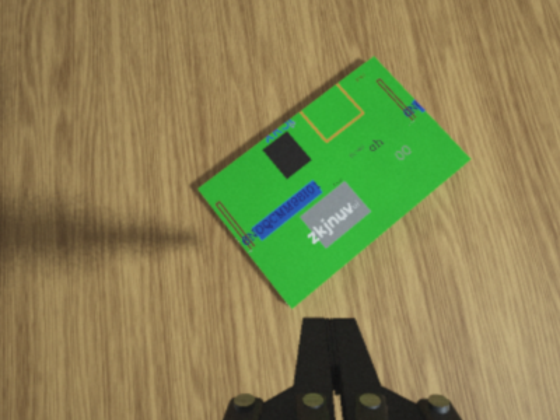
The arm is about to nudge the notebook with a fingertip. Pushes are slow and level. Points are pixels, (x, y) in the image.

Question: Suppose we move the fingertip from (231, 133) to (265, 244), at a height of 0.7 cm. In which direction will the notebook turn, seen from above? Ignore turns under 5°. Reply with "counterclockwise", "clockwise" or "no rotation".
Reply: counterclockwise
